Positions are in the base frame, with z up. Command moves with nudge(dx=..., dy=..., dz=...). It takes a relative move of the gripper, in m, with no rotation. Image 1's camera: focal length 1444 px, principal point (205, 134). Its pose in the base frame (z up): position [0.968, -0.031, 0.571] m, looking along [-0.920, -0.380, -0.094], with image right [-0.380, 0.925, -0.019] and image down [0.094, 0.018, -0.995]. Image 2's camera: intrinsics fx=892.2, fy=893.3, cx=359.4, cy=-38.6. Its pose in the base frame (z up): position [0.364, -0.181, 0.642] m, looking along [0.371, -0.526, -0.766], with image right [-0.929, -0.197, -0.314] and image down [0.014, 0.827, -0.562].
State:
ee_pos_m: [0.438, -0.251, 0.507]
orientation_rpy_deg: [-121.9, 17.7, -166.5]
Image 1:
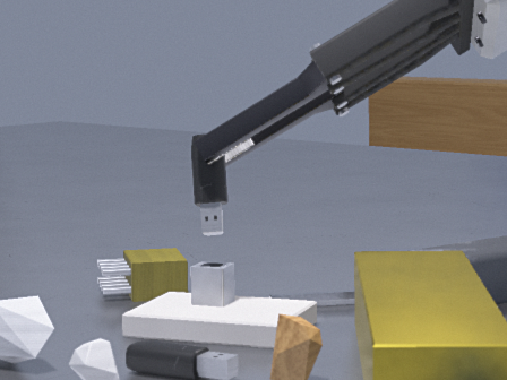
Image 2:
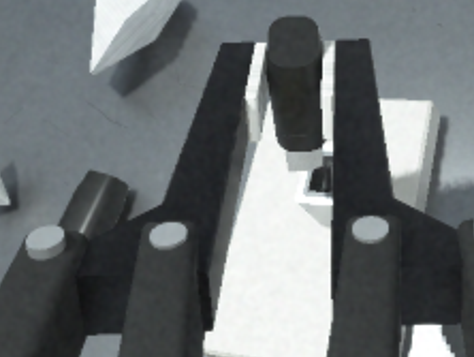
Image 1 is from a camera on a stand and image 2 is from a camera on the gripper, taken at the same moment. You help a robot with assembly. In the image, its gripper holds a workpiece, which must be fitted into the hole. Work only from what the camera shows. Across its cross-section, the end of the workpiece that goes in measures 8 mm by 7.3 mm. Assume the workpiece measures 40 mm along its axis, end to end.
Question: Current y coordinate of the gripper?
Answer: -0.251 m
